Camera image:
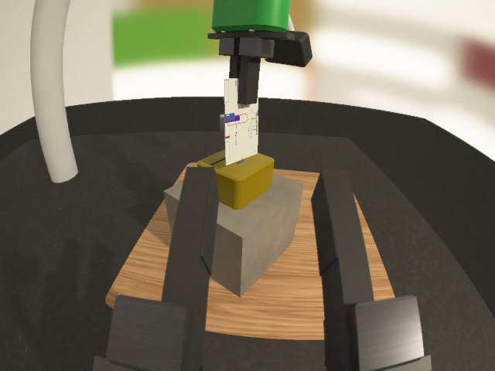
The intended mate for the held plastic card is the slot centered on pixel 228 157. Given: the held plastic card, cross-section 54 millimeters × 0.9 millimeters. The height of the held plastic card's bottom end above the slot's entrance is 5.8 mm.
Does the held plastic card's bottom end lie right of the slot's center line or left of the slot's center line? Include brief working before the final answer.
Bottom at x=242, y=159, slot at x=228, y=157
Gap along the axis ≈ 5.8 mm
Pushed straight in, it lands at x=242, y=164
Its miss has a component of 14.6 px right
Scale that way ≈ 0.89 px/mm
Offset = 14.6 / 0.89 = 16.4 mm
So: right
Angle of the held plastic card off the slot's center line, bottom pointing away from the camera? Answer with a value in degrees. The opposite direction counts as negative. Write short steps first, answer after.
If it were straight, the held plastic card would be seen about 65° from end-on
It's seen about 72° from end-on
Its tail end leans 72 - 65 = 7° away from the camera, so its bottom points toward the camera
So: -7
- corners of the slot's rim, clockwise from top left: x=209, y=164, x=242, y=149, x=244, y=150, x=211, y=165
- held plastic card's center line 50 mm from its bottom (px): x=242, y=113
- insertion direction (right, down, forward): [-0.04, 0.85, 0.52]
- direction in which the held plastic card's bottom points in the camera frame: [0.00, 0.91, 0.41]
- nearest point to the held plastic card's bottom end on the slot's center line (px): x=228, y=152
